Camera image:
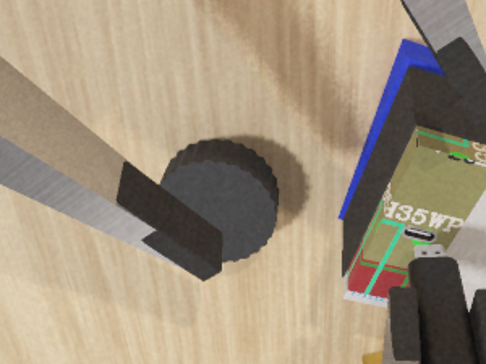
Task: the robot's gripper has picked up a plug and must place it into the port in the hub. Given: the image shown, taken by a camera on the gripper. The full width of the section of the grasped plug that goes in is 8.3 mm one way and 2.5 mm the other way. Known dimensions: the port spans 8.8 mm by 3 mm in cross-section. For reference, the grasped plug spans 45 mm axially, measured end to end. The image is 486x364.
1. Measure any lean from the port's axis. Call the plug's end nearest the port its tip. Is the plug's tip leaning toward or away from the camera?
It's leaning toward the camera.
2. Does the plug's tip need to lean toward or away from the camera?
It needs to lean away from the camera.
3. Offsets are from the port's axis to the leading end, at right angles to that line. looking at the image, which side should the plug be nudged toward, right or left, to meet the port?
left
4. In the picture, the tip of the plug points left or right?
left
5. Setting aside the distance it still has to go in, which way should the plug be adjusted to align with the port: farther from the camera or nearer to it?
Nearer
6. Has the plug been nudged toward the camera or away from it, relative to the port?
Away from it
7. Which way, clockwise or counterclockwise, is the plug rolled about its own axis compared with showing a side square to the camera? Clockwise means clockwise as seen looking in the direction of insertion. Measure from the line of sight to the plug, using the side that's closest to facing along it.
Clockwise
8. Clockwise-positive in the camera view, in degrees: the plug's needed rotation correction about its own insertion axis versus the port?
17°
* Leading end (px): [428, 247]
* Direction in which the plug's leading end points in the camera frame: [-0.04, -0.75, 0.67]
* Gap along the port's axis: 3.1 mm
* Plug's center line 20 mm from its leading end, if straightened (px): [435, 303]
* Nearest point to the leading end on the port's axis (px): [420, 242]
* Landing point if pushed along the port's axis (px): [427, 239]
